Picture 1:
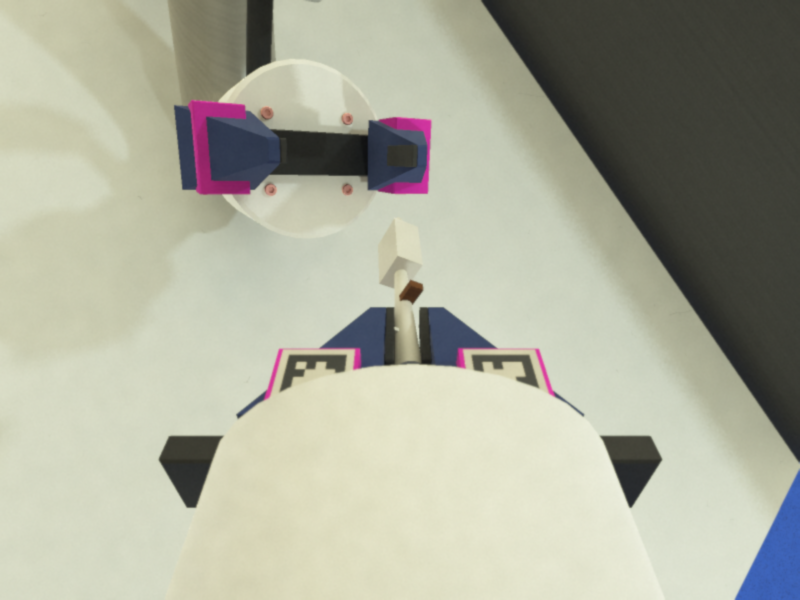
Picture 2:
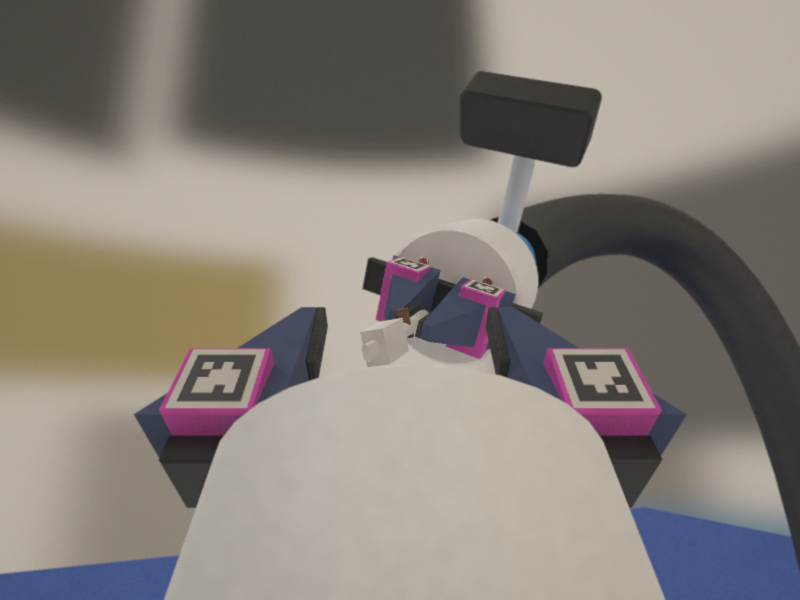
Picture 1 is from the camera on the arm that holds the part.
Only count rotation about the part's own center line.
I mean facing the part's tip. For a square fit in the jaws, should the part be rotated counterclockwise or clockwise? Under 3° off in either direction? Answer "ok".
clockwise
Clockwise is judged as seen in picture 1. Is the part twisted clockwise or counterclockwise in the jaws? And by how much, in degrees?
28° clockwise
